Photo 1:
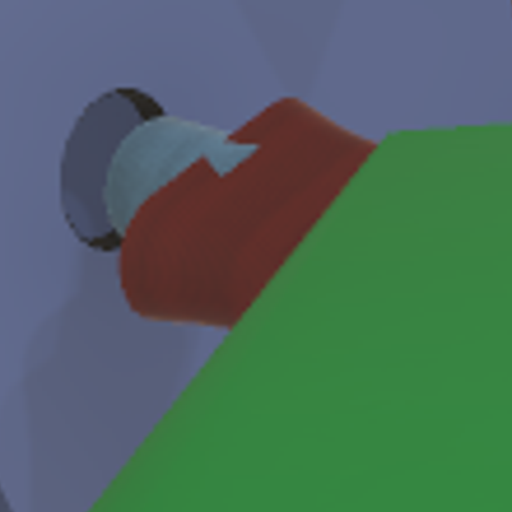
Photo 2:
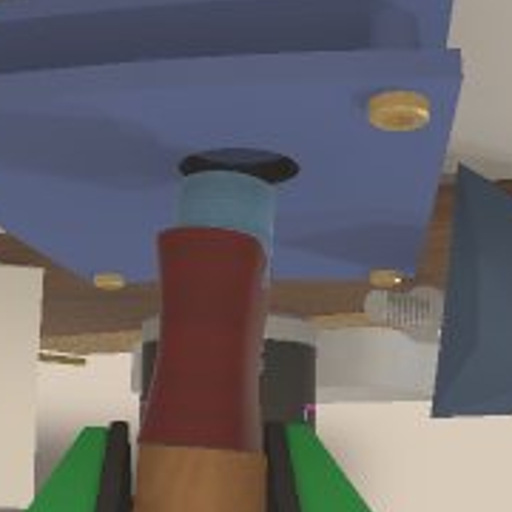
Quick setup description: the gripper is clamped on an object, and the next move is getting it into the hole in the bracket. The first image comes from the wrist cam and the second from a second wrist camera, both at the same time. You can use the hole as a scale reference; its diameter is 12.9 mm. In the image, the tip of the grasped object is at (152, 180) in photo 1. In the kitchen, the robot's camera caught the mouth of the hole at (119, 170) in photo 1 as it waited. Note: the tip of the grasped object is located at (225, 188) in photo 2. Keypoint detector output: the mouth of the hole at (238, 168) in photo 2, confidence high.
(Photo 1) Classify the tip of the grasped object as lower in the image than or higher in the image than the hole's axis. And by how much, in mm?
Lower, 0.3 mm
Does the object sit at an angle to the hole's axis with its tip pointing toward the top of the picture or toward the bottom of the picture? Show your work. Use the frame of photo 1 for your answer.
Tip at (152, 180)
10 mm back along its center line: (239, 210)
If it were straight, that would be at (243, 200)
The difference has a component of 10.1 px toward the bottom of the picture
At about 12.56 px/mm, that's 10.1 / 12.56 = 0.8 mm
Its rear end leans asin(0.8 / 10) = 5° that way, so its tip points toward the top of the picture
Answer: Up
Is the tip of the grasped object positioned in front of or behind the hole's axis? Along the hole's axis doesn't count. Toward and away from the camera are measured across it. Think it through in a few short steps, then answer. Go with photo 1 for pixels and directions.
Photo 1: tip at (152, 180), hole at (119, 170)
Photo 2: tip at (225, 188), hole at (238, 168)
Let g be the gap along the axis, d the offset away from photo 1's camera, and s the offset downward in photo 1
s ≈ 0.3 mm
In photo 1 it looks 2.9 mm out along the axis: 0.72 g + 0.69 d = 2.9
In photo 2 it looks 2.3 mm out along the axis: 0.95 g + 0.27 d - 0.17 s = 2.3
Solving: g = 1.8 mm, d = 2.3 mm
Answer: Behind
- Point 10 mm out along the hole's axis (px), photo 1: (208, 189)
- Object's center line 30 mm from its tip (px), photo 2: (204, 452)
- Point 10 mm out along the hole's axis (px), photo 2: (237, 254)
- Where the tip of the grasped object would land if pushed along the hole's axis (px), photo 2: (226, 173)
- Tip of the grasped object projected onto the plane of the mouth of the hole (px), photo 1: (137, 177)
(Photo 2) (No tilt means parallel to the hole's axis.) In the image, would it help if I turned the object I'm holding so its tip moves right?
No
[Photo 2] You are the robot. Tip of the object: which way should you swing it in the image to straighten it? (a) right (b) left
b
